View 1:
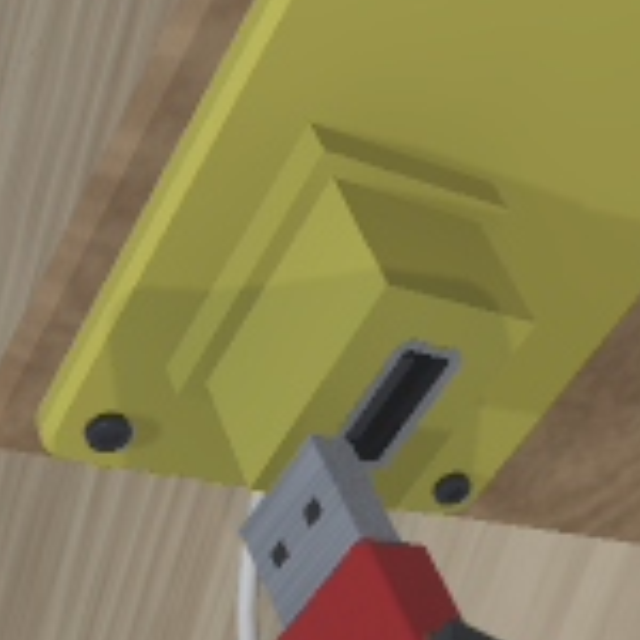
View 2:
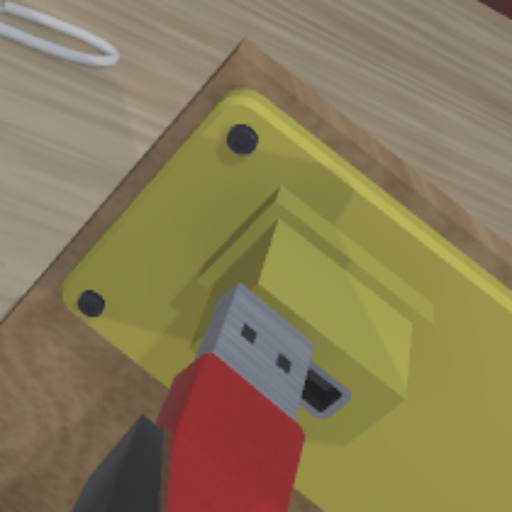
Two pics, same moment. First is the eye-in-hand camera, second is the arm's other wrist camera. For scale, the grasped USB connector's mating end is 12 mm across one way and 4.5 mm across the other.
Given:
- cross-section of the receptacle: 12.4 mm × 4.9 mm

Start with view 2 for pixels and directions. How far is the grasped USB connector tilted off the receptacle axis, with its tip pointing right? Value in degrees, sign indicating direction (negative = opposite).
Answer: 1
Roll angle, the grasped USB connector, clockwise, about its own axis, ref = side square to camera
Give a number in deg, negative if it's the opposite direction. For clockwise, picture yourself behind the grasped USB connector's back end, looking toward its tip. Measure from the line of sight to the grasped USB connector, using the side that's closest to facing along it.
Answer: 25
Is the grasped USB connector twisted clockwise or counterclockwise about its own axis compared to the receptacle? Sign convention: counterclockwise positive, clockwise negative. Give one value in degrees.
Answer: -2
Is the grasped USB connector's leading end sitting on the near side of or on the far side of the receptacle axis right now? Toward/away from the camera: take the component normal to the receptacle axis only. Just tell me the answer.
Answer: near side
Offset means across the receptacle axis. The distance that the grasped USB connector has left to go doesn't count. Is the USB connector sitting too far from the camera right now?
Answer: No
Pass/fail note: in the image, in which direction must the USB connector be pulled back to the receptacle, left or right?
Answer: Right
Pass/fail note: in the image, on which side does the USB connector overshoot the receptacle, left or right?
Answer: Left
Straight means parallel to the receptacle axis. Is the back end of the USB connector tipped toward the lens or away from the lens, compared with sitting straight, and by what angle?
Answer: Away from the lens, 3°
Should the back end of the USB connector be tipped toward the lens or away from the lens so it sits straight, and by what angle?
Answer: Toward the lens, 3°
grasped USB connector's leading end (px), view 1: [292, 485]
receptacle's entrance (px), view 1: [390, 407]
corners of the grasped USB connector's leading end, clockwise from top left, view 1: [308, 431], [350, 439], [278, 534], [236, 529]
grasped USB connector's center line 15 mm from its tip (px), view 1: [359, 623]
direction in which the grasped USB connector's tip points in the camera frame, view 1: [-0.40, -0.80, 0.46]
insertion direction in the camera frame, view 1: [-0.35, -0.79, 0.49]
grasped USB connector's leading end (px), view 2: [266, 320]
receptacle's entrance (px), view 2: [294, 373]
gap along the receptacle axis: 2.2 mm
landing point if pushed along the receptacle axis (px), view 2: [270, 307]
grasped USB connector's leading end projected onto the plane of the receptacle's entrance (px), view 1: [284, 466]
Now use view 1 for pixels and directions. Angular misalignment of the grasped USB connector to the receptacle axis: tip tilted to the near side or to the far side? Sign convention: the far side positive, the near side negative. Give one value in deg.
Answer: -2
